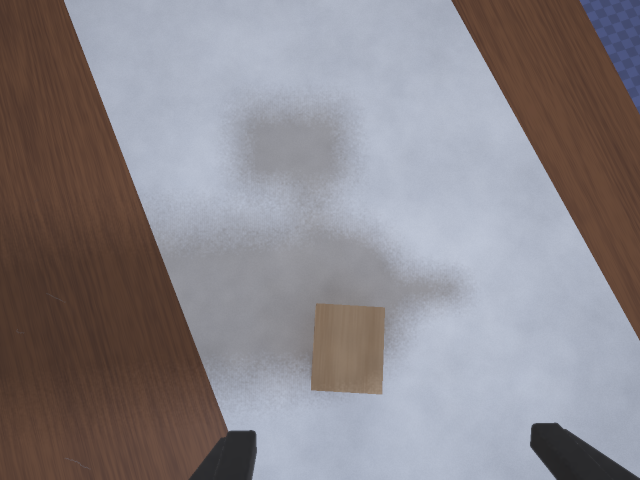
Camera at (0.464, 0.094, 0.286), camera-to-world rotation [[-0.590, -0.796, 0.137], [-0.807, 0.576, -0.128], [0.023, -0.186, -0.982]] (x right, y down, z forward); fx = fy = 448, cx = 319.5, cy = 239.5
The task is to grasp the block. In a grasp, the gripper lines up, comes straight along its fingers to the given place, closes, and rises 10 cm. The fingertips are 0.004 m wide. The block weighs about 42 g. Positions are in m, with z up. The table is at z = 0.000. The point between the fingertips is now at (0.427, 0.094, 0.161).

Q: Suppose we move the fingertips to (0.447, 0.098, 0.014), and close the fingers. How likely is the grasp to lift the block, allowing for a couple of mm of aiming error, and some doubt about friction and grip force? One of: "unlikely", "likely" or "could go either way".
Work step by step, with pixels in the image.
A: Open fingertips: (260, 353) and (382, 350)
Their height above the table: 0.014 m
Way in: clear.
The fingers overlap it by 0.030 m from their tips.
Width at the pads: 0.038 m
Once gripped, the pads press on it head-on.
Weight: about 42 g
Center of mass: (345, 346)
The pads can hold that.
Answer: likely

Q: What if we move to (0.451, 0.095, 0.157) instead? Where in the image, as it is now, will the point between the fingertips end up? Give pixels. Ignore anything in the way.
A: (334, 365)

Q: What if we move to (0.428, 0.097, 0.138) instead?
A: (370, 424)

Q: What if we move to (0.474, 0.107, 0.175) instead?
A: (245, 324)
